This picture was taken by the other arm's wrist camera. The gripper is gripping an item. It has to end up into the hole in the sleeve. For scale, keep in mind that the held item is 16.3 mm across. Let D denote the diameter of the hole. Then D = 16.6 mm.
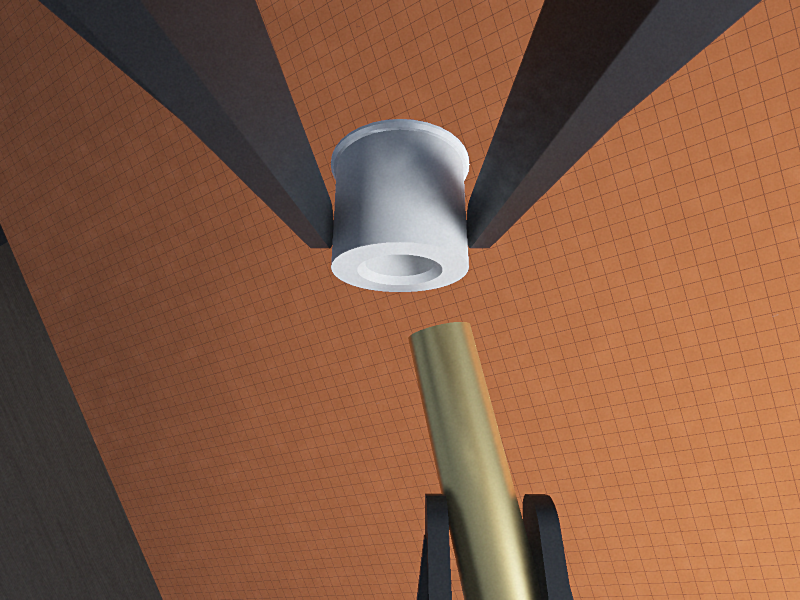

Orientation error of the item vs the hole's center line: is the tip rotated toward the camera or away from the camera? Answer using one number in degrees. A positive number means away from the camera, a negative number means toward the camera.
1
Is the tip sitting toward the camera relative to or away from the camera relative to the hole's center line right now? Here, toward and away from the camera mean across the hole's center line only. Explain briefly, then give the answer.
Tip at [439, 331], hole at [399, 271]
Gap along the axis ≈ 12.3 mm
Pushed straight in, it lands at [437, 286]
Its miss has a component of 16.1 px away from the camera
Scale that way ≈ 1.33 px/mm
Offset = 16.1 / 1.33 = 12.1 mm
Final answer: away
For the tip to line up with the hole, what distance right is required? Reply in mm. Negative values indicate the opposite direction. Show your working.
Tip at [439, 331], hole at [399, 271]
Gap along the axis ≈ 12.3 mm
Pushed straight in, it lands at [437, 286]
Its miss has a component of 37.3 px right
Scale that way ≈ 3.96 px/mm
Offset = 37.3 / 3.96 = 9.4 mm
Final answer: -9.4
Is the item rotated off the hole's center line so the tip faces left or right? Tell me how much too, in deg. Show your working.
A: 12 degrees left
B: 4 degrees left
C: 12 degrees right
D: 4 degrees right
Tip at [439, 331]
50 mm back along its center line: [492, 551]
If it were straight, that would be at [445, 554]
The difference has a component of 46.3 px right
At about 4.6 px/mm, that's 46.3 / 4.6 = 10.1 mm
Its tail end leans asin(10.1 / 50) = 12° that way, so its tip points left
Final answer: A
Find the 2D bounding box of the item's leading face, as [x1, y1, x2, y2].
[408, 321, 470, 341]
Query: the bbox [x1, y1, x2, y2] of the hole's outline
[365, 257, 434, 282]
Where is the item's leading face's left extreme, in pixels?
[408, 338]
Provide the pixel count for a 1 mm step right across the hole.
4.2
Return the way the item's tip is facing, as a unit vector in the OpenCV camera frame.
[-0.20, -0.93, 0.31]
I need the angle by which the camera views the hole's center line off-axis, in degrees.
69 degrees
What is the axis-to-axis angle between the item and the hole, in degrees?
12 degrees
